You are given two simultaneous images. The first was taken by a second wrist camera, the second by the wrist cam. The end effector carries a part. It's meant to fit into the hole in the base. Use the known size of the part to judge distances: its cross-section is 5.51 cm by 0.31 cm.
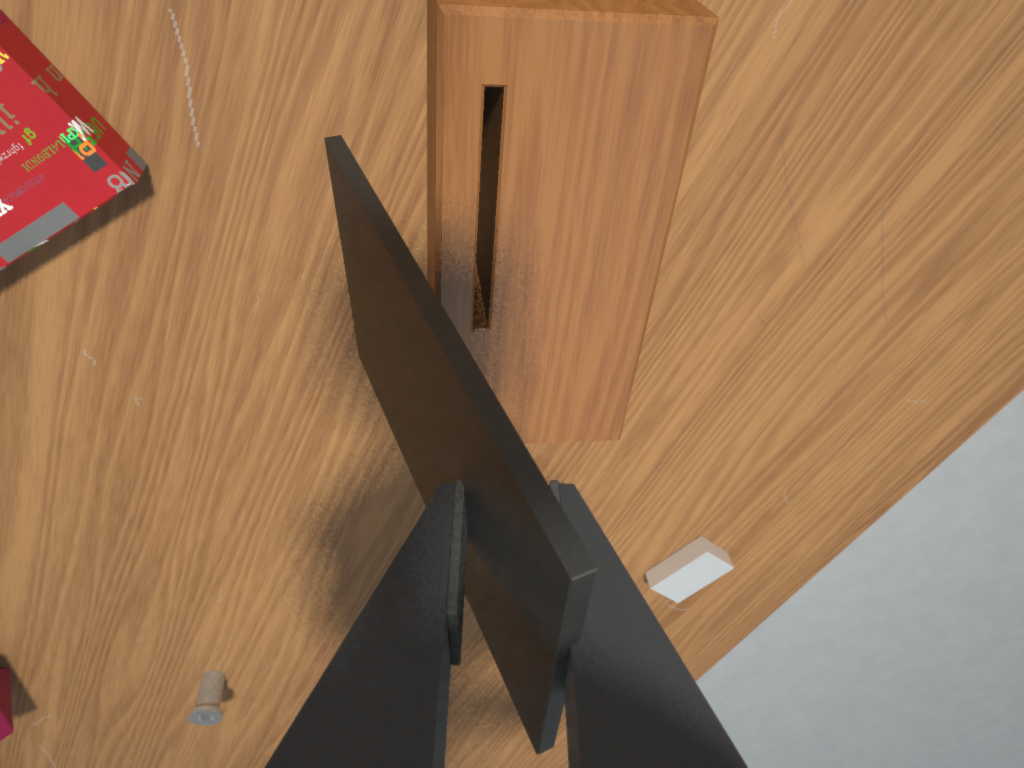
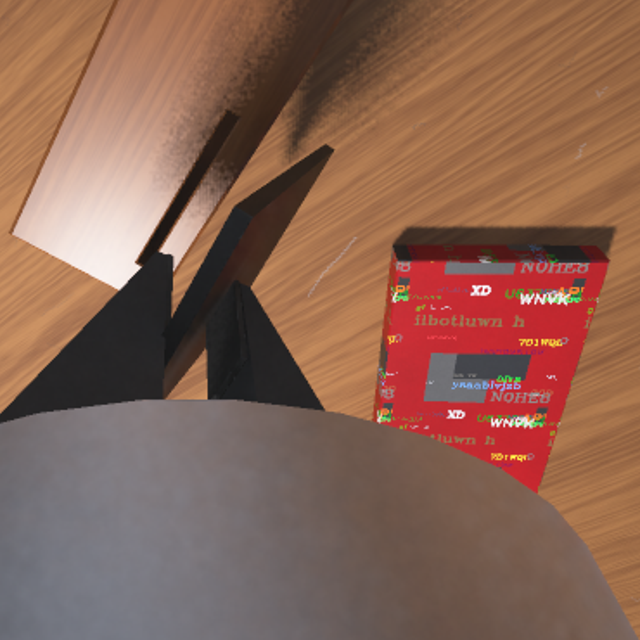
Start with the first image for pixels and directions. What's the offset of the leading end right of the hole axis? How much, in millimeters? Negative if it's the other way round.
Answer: -28.8
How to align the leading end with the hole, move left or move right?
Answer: Right
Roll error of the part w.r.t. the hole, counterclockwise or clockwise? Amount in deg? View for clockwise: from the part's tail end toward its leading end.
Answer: 4° counterclockwise
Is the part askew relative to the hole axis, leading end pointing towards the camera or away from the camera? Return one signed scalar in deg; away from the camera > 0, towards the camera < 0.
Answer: -7
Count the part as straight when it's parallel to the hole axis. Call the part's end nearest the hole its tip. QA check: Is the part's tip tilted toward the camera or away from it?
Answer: The tip is tilted 7° toward the camera.
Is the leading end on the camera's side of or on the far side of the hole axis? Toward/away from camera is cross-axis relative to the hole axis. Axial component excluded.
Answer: Far side
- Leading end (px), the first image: (350, 259)
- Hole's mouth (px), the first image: (486, 222)
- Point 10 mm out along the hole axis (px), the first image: (492, 246)
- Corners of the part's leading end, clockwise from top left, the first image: (323, 137), (340, 134), (371, 352), (358, 356)
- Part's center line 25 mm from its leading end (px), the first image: (388, 335)
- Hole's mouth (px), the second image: (184, 195)
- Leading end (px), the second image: (279, 230)
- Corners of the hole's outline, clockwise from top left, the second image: (227, 111), (239, 118), (147, 268), (136, 262)
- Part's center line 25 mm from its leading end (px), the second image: (259, 251)
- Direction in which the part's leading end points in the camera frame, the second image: [0.32, -0.28, 0.90]
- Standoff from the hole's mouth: 3.6 mm
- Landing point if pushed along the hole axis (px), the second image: (279, 224)
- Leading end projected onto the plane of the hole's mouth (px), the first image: (351, 250)
